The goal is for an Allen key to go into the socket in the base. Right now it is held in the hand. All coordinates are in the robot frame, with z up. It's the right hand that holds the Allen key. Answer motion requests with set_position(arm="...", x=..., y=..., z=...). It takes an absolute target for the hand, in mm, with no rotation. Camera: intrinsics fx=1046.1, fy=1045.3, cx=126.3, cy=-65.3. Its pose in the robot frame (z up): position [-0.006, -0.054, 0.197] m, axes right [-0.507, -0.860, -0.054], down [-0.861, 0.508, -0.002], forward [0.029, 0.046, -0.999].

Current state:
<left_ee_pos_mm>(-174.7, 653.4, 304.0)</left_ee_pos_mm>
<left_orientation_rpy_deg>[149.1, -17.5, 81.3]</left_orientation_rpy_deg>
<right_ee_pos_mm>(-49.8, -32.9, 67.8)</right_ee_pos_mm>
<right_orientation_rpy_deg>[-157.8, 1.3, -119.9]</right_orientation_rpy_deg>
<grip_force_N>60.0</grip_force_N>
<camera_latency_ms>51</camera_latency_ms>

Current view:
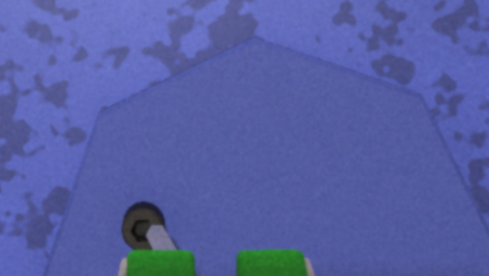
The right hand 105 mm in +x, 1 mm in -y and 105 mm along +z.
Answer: set_position(arm="right", x=55.2, y=-33.9, z=172.8)

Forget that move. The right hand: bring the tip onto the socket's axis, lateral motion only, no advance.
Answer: set_position(arm="right", x=-50.4, y=-29.3, z=67.8)

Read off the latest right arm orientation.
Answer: [-157.8, 1.3, -119.9]
